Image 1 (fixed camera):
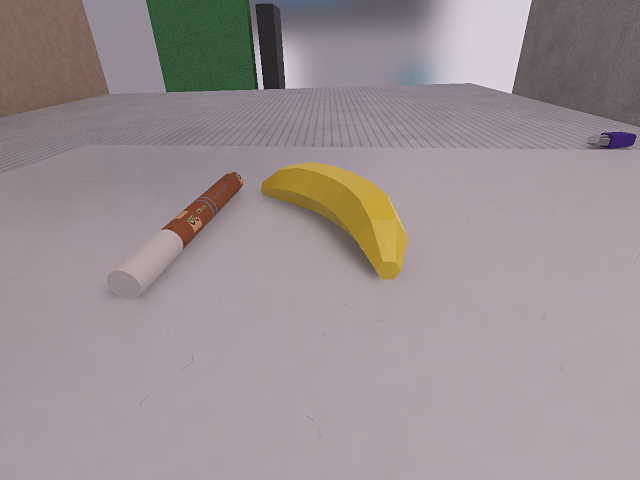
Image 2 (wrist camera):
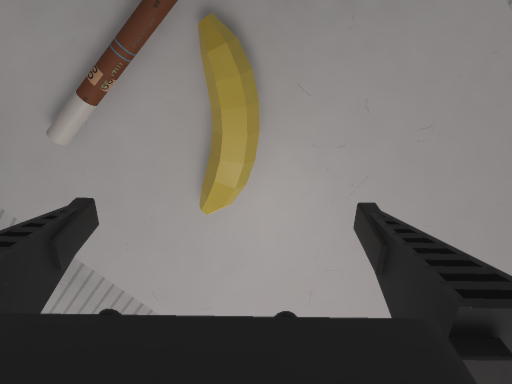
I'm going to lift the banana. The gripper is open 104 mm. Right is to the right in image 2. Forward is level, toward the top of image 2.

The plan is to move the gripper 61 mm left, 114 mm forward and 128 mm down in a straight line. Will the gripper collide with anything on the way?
No.
